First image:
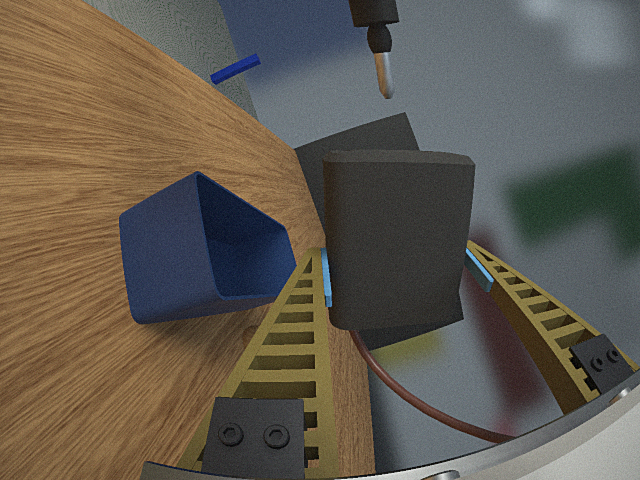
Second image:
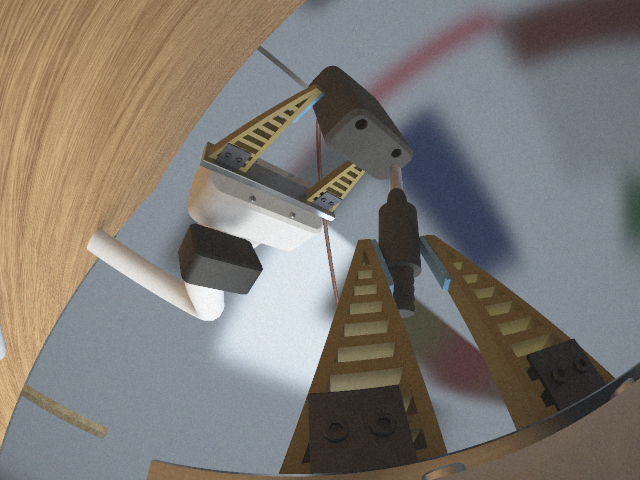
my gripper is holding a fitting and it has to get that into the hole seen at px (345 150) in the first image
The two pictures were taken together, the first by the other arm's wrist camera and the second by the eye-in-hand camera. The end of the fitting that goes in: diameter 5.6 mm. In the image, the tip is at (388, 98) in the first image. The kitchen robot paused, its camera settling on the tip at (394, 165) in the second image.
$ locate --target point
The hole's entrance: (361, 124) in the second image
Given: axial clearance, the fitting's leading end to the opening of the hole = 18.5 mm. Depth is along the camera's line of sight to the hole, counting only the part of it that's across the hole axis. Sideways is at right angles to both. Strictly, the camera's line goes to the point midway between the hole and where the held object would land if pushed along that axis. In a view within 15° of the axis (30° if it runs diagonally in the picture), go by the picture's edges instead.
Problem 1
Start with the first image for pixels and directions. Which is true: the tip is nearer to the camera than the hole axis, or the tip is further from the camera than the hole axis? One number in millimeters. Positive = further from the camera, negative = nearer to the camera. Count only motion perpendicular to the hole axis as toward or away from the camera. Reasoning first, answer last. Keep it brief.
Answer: The first image: tip at (388, 98), hole at (345, 150)
The second image: tip at (394, 165), hole at (361, 124)
Let g be the gap along the axis, d the offset away from the first image's camera, and s the offset to the right in the first image
s ≈ 15.1 mm
In the first image it looks 18.6 mm out along the axis: 1.0 g + 0.05 d = 18.6
In the second image it looks 4.6 mm across the axis (right is positive): 0.99 d + 0.14 s = 4.6
Solving: g = 18.5 mm, d = 2.5 mm
=> 2.5
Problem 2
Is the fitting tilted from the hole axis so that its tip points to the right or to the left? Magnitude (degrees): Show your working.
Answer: Tip at (388, 98)
30 mm back along its center line: (374, 14)
If it were straight, that would be at (384, 20)
The difference has a component of 10.9 px to the left
At about 2.97 px/mm, that's 10.9 / 2.97 = 3.7 mm
Its tail end leans asin(3.7 / 30) = 7° that way, so its tip points to the right
=> Right, 7°
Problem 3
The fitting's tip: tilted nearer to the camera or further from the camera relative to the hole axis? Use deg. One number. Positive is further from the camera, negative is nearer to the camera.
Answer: 16
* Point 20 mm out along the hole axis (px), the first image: (344, 93)
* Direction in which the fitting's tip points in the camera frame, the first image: [0.20, 0.79, 0.59]
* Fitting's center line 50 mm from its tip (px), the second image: (399, 266)
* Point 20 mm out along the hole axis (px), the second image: (375, 150)
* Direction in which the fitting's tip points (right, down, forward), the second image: [0.11, -0.86, 0.50]
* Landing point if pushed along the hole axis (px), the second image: (381, 141)
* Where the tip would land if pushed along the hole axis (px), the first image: (389, 150)
